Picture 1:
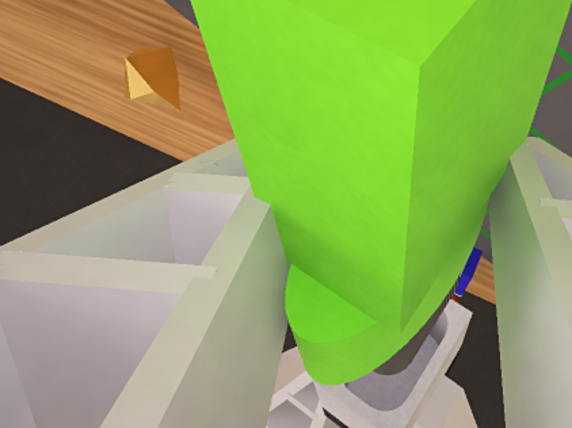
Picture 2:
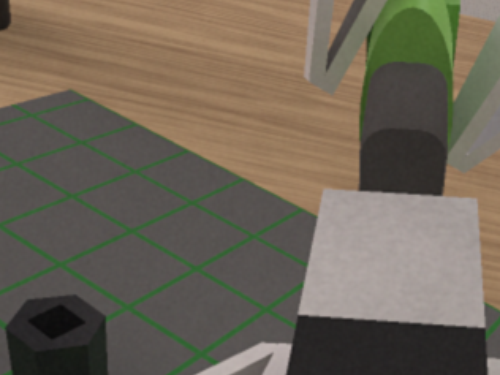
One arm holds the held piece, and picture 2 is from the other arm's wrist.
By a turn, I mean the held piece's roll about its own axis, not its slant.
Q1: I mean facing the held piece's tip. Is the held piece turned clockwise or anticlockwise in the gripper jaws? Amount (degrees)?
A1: 30 deg anticlockwise
